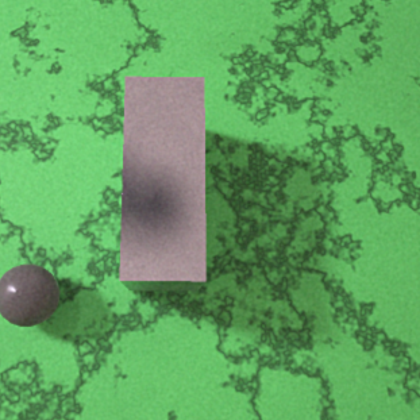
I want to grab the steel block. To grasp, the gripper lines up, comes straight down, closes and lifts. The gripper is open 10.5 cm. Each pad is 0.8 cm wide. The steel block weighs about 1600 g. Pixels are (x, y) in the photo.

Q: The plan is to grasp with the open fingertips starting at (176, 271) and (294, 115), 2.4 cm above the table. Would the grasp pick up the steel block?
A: No
